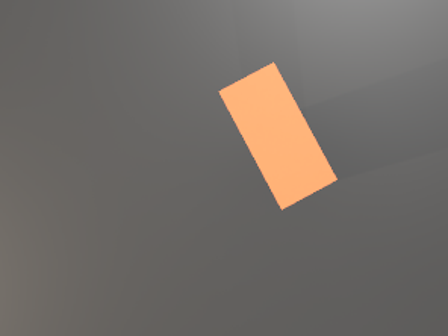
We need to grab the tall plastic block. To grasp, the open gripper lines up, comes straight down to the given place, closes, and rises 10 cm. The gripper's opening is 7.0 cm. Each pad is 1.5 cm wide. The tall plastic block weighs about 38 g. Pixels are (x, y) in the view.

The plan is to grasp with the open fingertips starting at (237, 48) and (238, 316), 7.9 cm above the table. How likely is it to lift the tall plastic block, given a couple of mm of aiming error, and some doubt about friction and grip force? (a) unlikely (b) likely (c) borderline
c
